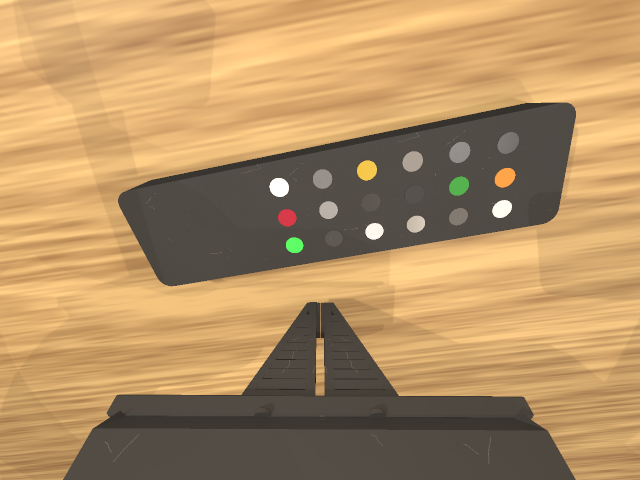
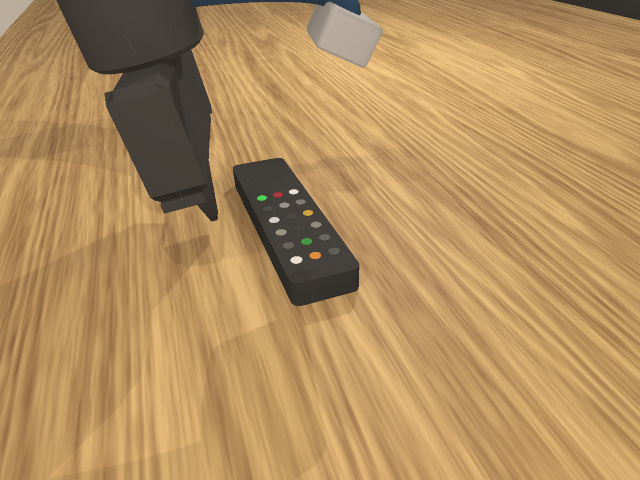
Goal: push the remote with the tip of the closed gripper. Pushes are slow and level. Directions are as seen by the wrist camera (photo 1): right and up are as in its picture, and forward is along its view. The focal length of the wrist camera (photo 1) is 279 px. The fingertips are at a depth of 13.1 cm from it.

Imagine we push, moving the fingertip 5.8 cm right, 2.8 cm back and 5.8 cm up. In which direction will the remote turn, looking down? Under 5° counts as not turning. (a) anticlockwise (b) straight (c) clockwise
a
